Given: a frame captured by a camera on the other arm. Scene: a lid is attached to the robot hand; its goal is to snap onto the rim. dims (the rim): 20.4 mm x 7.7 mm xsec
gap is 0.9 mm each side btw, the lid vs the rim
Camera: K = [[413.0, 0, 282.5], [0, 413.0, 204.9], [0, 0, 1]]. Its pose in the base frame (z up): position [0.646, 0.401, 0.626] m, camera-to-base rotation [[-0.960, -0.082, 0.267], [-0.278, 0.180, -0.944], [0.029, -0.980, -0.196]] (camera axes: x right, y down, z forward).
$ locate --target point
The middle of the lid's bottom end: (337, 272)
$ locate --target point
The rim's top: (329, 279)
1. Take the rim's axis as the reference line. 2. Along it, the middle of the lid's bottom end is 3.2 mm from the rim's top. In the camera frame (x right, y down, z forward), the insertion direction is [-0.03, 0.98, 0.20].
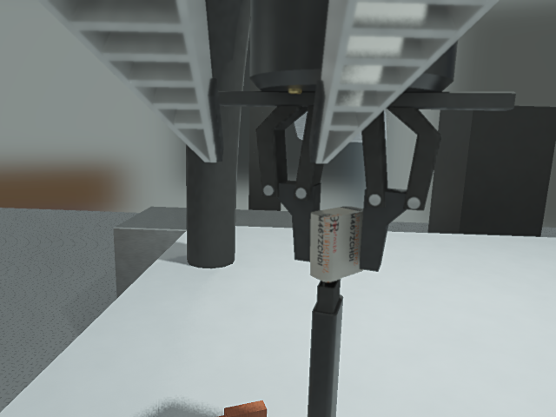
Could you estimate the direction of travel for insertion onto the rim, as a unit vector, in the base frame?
[0.00, 0.00, -1.00]
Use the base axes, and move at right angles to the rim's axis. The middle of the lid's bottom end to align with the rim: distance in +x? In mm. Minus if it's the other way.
3.0
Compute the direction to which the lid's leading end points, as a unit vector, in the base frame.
[-0.03, -0.01, -1.00]
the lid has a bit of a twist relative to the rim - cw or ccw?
cw
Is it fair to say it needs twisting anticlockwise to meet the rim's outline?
Yes
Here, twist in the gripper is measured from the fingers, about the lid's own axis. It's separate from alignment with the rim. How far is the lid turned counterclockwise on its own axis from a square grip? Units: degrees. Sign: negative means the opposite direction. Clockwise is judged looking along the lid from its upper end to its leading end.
-31
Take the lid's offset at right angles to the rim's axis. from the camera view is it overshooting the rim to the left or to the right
to the right
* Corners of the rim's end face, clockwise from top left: (325, 271), (341, 273), (334, 289), (316, 286)
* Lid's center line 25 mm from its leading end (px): (338, 218)
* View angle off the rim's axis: 69°
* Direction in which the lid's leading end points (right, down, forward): [0.00, 0.98, 0.20]
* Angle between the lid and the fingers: 2°
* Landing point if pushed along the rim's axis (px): (336, 279)
